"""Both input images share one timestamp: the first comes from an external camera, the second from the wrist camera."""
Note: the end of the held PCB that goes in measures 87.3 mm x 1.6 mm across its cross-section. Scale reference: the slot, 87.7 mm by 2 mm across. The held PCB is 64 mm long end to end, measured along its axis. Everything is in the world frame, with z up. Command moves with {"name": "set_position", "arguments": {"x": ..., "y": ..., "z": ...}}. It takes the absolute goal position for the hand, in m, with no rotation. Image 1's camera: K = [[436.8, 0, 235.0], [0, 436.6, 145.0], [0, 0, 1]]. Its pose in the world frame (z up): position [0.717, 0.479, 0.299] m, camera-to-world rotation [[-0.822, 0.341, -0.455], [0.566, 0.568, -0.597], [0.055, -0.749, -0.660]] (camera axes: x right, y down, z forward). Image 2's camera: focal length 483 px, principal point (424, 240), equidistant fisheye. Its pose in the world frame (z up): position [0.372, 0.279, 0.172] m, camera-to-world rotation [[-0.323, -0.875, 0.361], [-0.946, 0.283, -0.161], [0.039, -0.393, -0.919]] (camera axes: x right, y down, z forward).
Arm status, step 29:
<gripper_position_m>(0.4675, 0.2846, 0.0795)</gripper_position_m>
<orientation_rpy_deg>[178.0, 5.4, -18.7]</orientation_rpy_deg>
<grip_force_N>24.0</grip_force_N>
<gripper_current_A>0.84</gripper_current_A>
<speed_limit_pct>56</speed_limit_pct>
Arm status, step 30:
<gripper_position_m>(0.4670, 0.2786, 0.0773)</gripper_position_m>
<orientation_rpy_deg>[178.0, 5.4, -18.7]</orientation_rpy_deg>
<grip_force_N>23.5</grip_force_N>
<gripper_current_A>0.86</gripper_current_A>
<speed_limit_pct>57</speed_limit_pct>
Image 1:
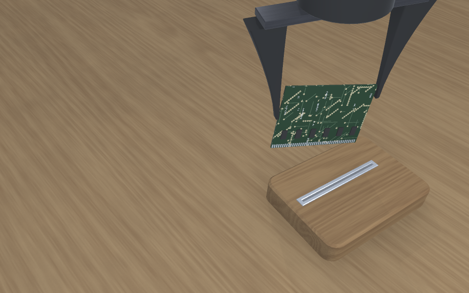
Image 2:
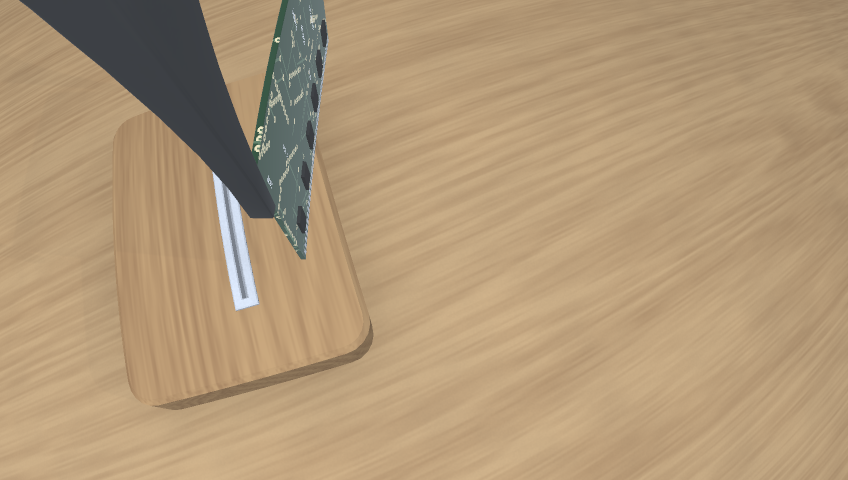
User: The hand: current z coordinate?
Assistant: 0.0773 m
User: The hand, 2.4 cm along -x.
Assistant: {"name": "set_position", "arguments": {"x": 0.4430, "y": 0.2786, "z": 0.0773}}
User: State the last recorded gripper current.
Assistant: 0.86 A
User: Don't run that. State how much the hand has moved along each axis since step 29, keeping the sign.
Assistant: (-0.0005, -0.0060, -0.0022)
